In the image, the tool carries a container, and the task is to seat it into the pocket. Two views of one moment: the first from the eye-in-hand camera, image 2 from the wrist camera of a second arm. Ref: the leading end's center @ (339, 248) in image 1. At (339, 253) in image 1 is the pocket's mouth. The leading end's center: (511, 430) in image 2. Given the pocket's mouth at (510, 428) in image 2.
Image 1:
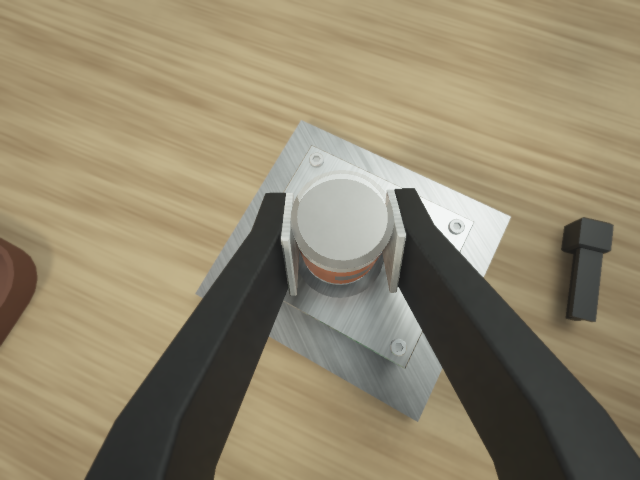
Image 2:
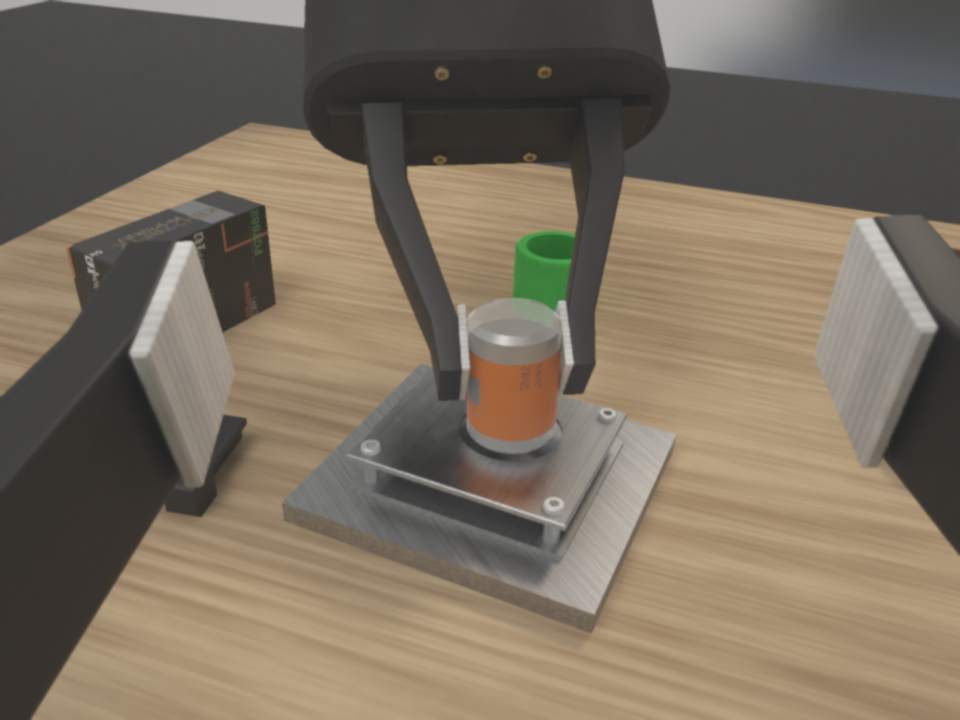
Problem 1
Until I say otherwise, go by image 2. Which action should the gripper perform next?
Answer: It's lined up and straight, so slide it straight in.
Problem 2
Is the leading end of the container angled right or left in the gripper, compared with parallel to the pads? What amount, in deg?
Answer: 0.0°
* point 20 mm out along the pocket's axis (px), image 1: (339, 240)
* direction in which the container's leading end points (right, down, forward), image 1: [0.03, 0.22, 0.98]
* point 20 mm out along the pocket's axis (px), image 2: (513, 377)
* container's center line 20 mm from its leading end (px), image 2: (512, 378)
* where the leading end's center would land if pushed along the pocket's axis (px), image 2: (511, 432)
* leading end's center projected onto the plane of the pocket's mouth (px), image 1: (339, 248)
